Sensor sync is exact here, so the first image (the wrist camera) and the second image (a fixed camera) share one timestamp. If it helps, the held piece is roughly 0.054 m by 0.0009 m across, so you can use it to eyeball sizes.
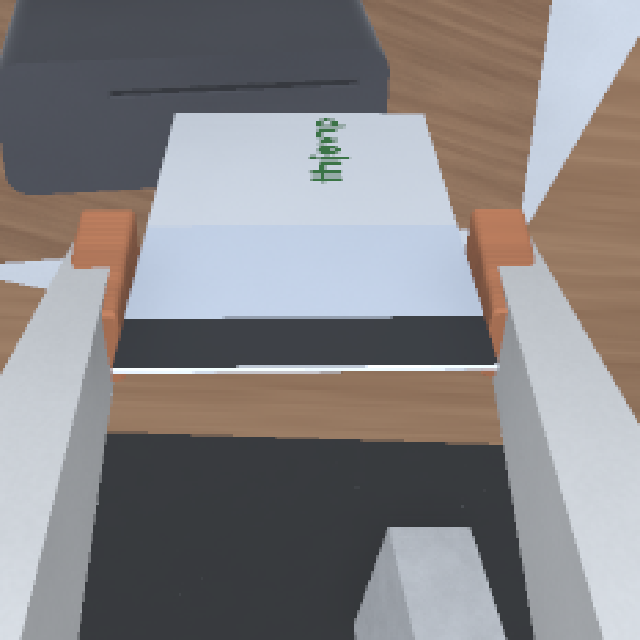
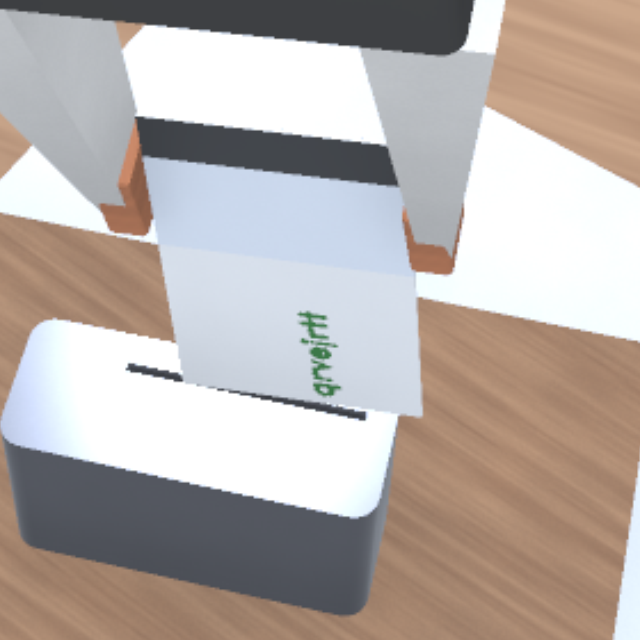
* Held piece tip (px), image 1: [300, 114]
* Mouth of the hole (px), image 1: [236, 88]
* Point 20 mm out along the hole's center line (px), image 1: [243, 135]
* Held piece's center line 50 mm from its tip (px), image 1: [303, 234]
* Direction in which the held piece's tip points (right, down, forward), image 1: [-0.05, -0.39, 0.92]
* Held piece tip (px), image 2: [301, 399]
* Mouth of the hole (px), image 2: [245, 391]
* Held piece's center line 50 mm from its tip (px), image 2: [284, 251]
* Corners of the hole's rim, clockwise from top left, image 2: [134, 365], [360, 413], [359, 417], [132, 370]
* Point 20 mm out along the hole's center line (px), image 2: [246, 345]
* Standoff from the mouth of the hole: 7 mm
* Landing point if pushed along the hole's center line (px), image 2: [300, 415]
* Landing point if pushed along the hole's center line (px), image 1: [296, 97]
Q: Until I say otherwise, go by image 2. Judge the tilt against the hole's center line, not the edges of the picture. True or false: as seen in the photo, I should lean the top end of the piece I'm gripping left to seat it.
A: False
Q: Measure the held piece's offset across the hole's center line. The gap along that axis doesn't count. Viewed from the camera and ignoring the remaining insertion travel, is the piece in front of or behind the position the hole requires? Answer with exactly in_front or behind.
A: in_front
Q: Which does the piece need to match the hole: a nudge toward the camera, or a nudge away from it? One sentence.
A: It needs a nudge away from the camera.
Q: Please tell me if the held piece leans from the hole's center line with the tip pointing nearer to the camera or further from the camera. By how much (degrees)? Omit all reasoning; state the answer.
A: Nearer, 7.1 deg
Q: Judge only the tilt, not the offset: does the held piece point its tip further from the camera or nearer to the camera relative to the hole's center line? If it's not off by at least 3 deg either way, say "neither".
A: Nearer
